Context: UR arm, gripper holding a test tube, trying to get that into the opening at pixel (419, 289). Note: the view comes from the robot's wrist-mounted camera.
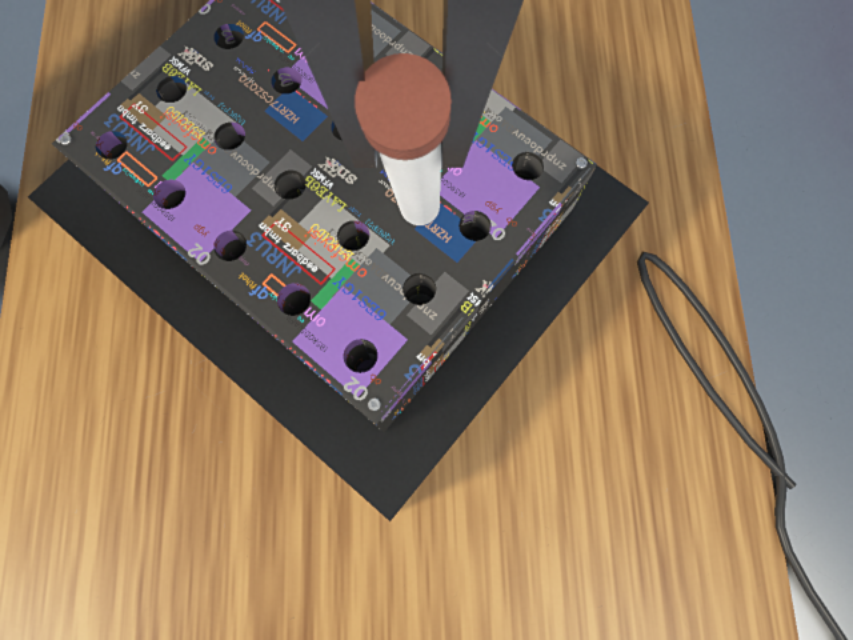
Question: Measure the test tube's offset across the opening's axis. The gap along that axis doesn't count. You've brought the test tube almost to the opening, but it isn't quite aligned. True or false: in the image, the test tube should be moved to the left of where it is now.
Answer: True
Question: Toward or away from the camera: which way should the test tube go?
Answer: Toward the camera
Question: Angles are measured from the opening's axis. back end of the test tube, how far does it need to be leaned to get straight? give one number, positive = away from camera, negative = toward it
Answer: +15°
